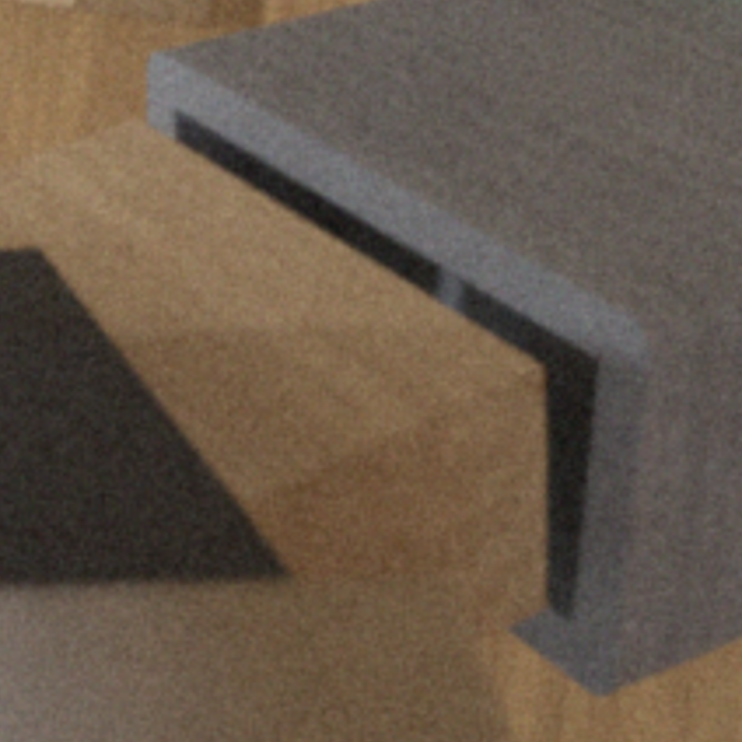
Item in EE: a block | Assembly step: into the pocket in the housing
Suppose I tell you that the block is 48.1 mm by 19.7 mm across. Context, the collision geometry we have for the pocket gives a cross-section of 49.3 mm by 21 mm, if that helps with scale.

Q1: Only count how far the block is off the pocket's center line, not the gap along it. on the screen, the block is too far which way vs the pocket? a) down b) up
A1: b

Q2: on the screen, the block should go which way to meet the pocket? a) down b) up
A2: a

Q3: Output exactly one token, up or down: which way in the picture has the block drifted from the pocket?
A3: up

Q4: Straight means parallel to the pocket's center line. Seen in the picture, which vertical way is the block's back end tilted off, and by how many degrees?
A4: Down, 5°

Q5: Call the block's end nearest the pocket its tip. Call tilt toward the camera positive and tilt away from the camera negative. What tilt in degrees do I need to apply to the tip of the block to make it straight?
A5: -4°
